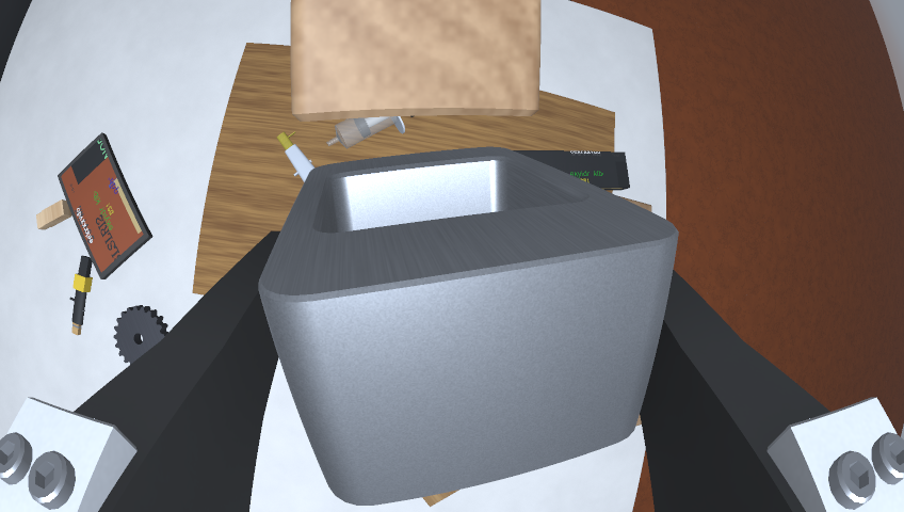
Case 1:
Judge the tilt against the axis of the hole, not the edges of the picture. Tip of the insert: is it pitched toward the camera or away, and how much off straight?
Toward, 2°
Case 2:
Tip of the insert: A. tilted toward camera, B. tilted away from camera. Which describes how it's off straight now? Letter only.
A
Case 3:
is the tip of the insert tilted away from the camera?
no
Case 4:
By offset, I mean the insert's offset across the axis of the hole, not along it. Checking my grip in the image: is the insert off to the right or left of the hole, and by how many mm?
Left, 6.4 mm
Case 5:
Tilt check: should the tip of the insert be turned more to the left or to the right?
right
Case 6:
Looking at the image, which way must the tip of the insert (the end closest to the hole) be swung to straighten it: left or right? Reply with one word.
right
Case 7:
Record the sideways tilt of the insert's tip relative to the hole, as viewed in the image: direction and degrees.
Left, 4°
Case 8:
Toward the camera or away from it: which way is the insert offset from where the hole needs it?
Away
